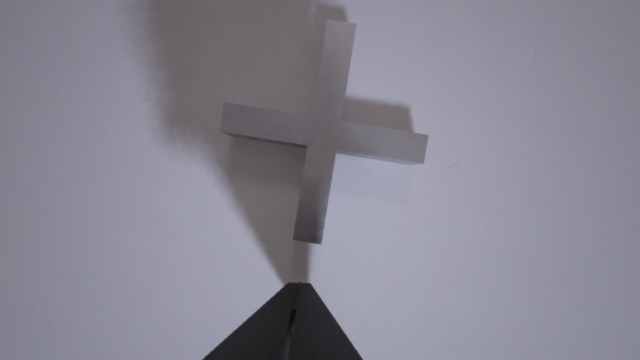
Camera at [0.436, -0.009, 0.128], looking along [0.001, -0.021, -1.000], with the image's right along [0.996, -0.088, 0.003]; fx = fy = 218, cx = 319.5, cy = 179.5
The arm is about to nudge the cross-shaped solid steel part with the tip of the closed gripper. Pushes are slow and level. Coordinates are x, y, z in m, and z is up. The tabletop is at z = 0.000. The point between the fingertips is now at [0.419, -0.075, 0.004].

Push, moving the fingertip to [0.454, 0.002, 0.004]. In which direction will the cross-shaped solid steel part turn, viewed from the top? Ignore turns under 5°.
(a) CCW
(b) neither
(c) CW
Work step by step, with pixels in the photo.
The push goes from [299, 293] to [348, 153].
In the photo, it goes mostly up.
The center of mass is at [324, 135].
The push's line passes right of the center of mass.
Pushing up, right of the center of mass, turns it counterclockwise.
Answer: a

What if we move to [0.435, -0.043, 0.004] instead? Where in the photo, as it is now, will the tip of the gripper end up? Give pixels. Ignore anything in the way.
[322, 235]
